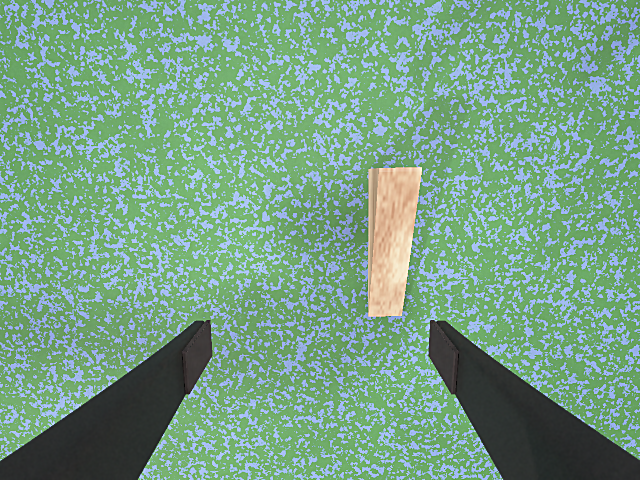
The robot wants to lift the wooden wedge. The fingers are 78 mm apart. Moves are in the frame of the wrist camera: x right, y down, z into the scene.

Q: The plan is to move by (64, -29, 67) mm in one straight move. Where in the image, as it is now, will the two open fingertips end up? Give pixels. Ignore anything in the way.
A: (365, 251) and (509, 251)

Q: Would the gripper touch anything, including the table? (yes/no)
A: no

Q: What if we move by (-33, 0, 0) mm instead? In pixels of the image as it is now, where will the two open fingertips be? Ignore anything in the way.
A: (120, 337) and (337, 337)

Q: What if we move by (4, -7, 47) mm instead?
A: (248, 298) and (408, 298)

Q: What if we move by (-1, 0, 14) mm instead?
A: (219, 328) and (415, 328)

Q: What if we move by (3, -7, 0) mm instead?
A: (220, 319) and (437, 319)

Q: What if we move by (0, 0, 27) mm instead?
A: (229, 321) and (410, 321)

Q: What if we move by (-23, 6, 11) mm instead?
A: (161, 344) and (361, 344)

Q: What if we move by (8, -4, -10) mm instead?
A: (228, 333) and (463, 333)
